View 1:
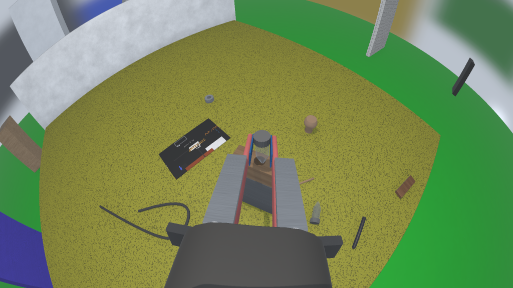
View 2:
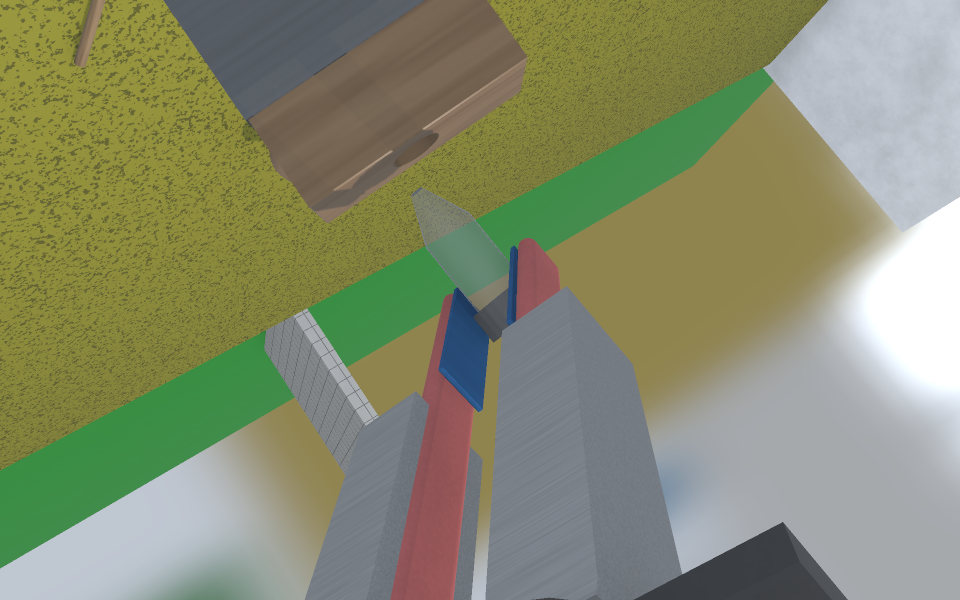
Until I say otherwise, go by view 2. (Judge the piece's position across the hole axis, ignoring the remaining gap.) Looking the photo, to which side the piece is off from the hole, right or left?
Left
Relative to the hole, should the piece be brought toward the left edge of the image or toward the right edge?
It should be brought toward the right edge.
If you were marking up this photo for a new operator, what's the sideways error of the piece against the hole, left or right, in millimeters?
Left, 6.0 mm
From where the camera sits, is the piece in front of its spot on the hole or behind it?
in front
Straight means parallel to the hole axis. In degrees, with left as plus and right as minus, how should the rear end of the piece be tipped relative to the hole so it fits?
+4°
